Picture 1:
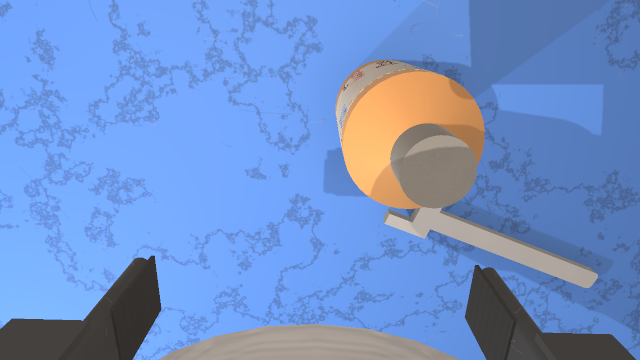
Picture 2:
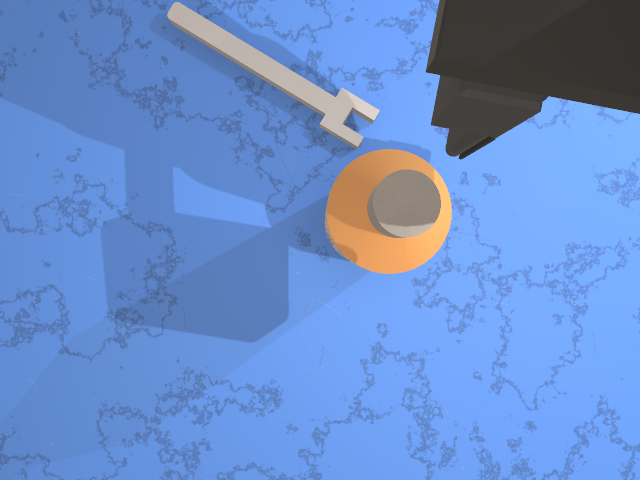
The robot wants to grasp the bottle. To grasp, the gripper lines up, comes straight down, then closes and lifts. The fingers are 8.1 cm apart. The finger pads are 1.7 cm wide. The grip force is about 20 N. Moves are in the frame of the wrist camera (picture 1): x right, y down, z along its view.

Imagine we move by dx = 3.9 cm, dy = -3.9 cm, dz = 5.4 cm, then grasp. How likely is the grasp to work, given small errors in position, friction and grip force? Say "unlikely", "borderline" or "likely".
likely

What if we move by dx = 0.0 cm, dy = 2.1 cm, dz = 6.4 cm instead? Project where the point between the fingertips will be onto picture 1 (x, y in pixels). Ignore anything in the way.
(316, 295)

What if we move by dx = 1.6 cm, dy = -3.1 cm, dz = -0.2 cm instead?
(378, 167)

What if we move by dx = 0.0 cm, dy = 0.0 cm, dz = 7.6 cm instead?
(316, 240)

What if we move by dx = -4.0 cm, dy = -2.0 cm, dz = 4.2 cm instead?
(208, 202)
